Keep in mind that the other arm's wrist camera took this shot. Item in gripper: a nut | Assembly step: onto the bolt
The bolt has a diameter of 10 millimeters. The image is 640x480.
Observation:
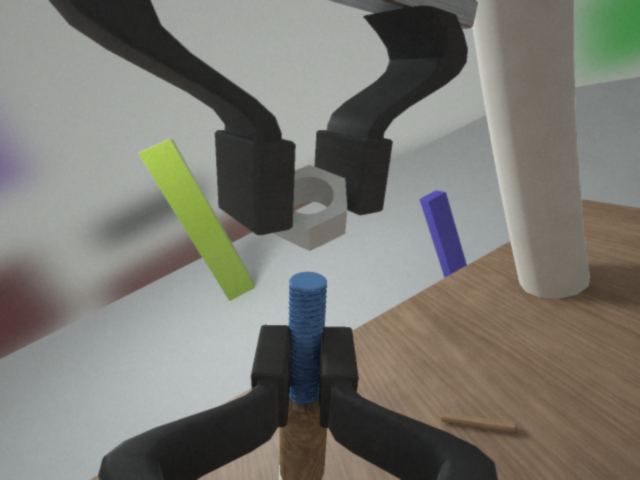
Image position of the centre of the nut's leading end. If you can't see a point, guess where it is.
(310, 219)

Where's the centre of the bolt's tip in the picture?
(308, 279)

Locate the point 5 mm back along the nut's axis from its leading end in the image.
(309, 205)

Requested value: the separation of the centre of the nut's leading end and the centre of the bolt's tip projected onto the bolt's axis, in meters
0.0163

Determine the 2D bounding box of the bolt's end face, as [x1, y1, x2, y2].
[289, 271, 327, 289]

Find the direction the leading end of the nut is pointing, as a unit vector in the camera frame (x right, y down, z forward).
[0.01, 0.57, 0.82]

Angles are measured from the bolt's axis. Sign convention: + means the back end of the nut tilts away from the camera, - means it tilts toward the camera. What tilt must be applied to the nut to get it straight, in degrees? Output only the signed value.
+32.9

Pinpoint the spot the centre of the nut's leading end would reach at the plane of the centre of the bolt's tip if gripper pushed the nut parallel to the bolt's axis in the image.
(308, 279)

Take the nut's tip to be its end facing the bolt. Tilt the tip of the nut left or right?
Left
